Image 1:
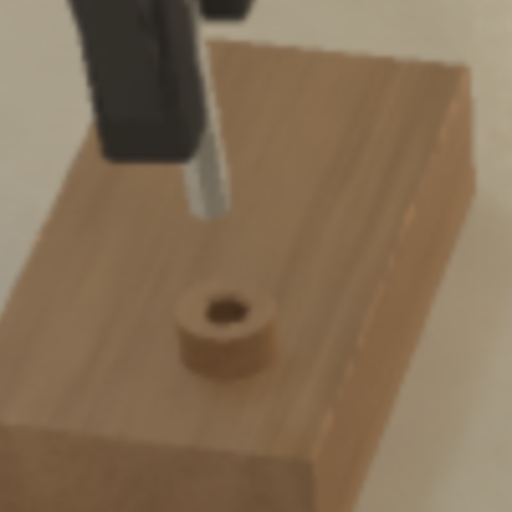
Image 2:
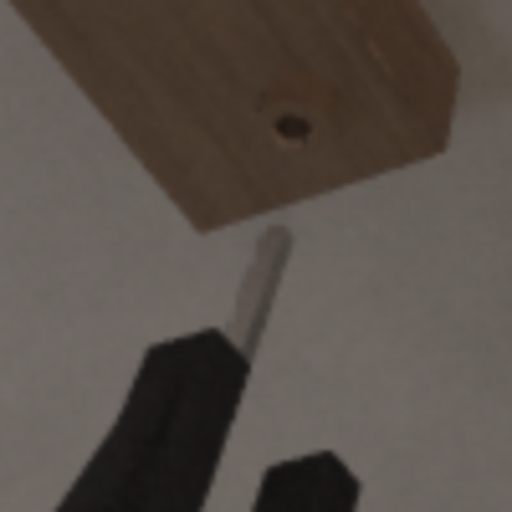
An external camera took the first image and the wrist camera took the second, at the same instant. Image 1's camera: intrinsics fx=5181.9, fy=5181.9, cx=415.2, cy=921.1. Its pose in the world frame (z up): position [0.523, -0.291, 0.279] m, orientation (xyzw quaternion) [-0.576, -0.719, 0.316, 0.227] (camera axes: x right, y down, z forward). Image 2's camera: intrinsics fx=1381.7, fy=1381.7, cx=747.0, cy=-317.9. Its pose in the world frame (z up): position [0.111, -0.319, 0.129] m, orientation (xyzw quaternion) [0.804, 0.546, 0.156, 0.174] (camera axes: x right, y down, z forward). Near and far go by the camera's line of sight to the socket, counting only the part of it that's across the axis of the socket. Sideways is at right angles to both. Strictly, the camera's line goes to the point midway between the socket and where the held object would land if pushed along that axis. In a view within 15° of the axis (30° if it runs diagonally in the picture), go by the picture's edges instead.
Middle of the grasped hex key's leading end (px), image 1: (211, 209)
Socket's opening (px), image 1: (225, 308)
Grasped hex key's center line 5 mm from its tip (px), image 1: (203, 158)
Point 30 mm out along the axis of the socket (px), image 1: (201, 2)
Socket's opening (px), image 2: (292, 131)
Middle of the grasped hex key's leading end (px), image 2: (278, 234)
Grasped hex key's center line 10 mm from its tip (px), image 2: (245, 325)
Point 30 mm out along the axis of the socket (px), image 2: (210, 389)
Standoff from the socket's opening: 11.8 mm
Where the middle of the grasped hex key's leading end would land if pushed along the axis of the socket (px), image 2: (304, 145)
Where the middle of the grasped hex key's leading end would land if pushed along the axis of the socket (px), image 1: (221, 325)
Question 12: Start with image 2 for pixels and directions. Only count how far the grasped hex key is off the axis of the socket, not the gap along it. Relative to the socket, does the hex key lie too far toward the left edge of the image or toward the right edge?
It lies too far toward the right edge.
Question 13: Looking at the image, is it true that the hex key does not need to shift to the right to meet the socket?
Yes
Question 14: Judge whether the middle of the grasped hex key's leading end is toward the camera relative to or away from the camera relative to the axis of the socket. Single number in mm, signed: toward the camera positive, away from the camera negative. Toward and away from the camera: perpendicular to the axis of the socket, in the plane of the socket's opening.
-1.6
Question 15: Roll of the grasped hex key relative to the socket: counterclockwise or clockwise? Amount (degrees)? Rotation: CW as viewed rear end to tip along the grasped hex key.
Can't tell exactly from this view: somewhere between 13° clockwise and 22° counterclockwise. A closer look or another angle would help.
